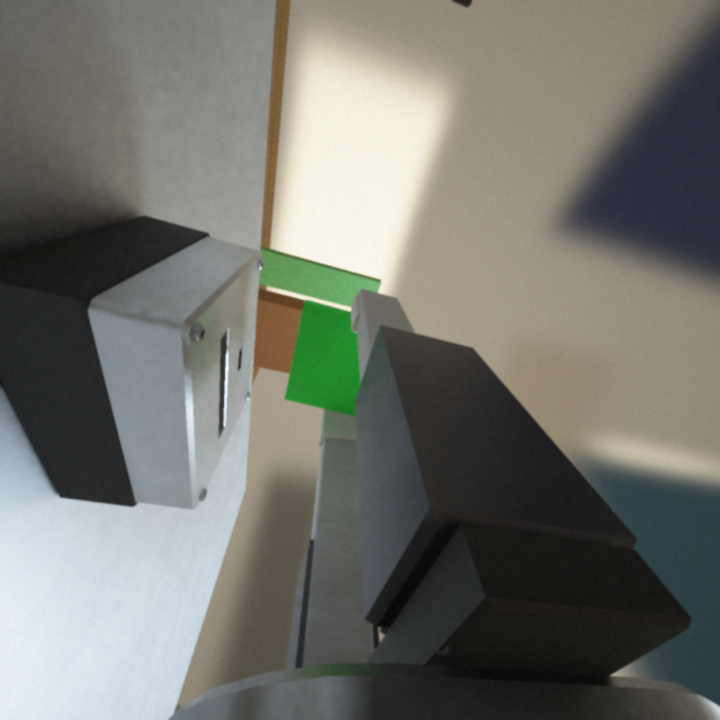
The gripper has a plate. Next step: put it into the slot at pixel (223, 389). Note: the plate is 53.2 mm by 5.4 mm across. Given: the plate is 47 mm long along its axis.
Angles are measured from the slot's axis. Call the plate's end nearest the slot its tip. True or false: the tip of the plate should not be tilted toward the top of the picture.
True

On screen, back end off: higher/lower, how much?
Lower, 2°

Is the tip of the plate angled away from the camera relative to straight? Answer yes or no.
yes

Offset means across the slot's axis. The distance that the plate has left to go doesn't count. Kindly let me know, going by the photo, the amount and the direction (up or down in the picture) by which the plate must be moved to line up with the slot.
Down, 22.8 mm

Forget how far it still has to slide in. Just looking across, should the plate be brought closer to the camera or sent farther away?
closer

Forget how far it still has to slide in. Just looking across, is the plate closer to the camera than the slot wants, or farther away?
farther away
